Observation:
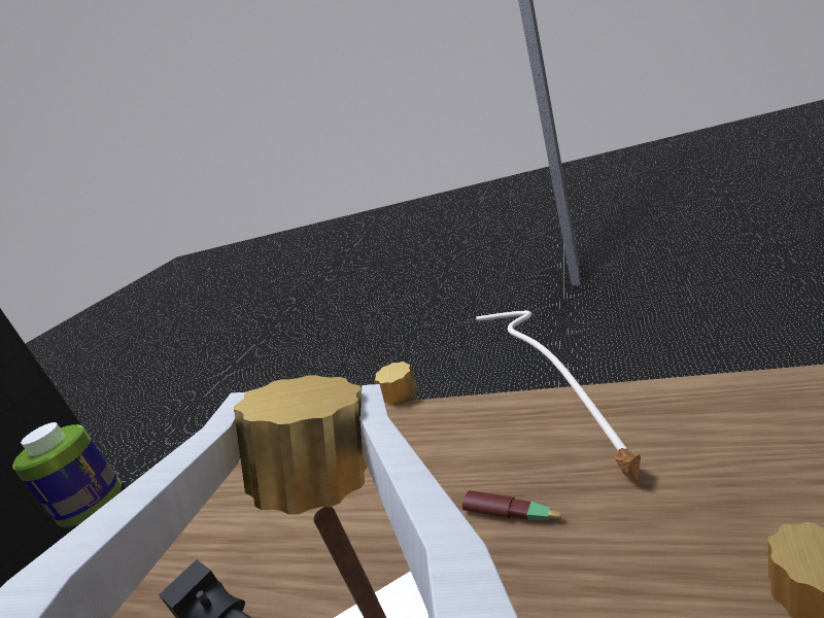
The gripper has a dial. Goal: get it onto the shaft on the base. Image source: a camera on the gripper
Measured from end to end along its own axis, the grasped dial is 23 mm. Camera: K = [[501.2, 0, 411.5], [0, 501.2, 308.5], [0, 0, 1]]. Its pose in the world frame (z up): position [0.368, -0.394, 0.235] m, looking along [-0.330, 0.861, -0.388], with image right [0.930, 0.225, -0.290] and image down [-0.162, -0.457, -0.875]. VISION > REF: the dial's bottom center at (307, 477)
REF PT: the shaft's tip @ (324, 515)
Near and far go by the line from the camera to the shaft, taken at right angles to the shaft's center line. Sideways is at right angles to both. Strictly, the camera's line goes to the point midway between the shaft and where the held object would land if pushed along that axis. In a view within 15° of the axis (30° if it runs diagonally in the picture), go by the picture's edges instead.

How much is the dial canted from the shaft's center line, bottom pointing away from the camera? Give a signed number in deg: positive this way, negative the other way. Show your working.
If it were straight, the dial would be seen about 55° from end-on
It's seen about 60° from end-on
Its upper end leans 60 - 55 = 5° away from the camera, so its bottom points towards the camera
=> -5
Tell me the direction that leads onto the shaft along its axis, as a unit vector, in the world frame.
[0.00, 0.00, -1.00]
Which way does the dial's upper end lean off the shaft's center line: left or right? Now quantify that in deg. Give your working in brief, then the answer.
Bottom at (307, 477)
20 mm back along its center line: (300, 409)
If it were straight, that would be at (278, 419)
The difference has a component of 24.3 px right
At about 4.02 px/mm, that's 24.3 / 4.02 = 6.0 mm
Its upper end leans asin(6.0 / 20) = 17° that way, so its bottom points left
=> right, 17°
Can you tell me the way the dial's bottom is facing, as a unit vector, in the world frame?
[-0.18, -0.25, -0.95]
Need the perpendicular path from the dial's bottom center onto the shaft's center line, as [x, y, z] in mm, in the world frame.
[-1.4, 0.6, 0.0]
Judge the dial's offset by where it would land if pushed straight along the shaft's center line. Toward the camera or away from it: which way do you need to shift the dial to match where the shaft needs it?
Away
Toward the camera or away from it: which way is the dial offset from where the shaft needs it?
Toward
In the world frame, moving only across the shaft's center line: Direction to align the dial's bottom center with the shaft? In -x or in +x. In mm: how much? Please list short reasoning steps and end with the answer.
Move right ≈ -0.6 mm, along [0.75, 0.66, 0.00]
Move away from the camera ≈ 1.4 mm, along [-0.66, 0.75, 0.00]
x: -0.6 × 0.75 + 1.4 × -0.66 = -1.4 mm
=> -x, 1.4 mm
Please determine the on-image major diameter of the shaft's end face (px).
24 px
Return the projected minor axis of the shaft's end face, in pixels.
15 px
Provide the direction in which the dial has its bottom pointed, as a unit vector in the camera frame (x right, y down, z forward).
[0.05, 0.98, 0.21]
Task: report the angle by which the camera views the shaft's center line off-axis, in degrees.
50°
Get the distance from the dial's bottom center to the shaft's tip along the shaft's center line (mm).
15.0 mm
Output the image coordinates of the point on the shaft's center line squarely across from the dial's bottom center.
(304, 476)
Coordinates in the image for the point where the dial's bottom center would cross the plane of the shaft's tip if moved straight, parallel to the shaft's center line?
(327, 517)
